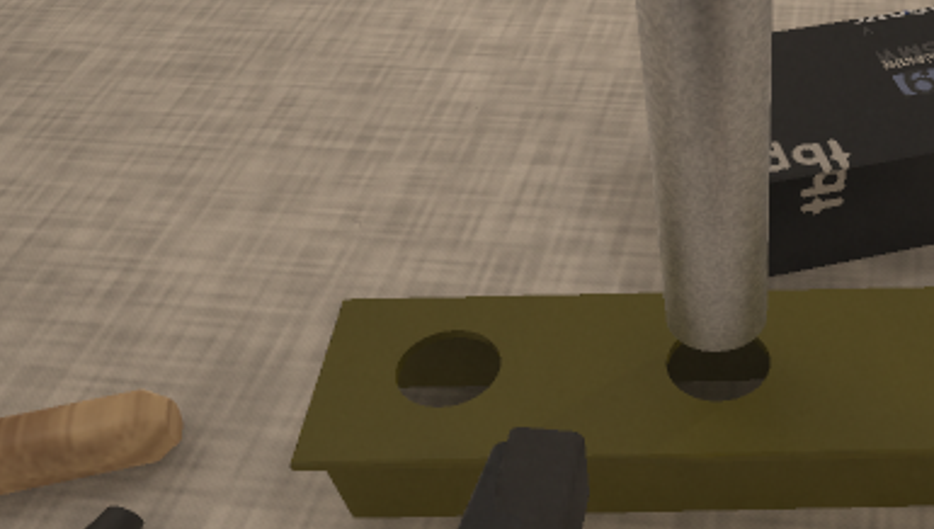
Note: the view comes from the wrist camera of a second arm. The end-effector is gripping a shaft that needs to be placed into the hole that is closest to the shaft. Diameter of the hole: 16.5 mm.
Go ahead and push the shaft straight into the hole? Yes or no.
Yes. It's lined up and straight, so guide it straight in.
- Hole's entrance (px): (718, 361)
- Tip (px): (716, 314)
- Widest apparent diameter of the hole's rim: 104 px
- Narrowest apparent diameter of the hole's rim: 76 px
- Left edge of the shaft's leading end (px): (666, 316)
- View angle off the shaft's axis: 46°
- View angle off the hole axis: 43°
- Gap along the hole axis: 10.2 mm
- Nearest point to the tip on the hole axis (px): (716, 314)
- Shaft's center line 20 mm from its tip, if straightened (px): (712, 205)
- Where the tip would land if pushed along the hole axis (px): (718, 361)
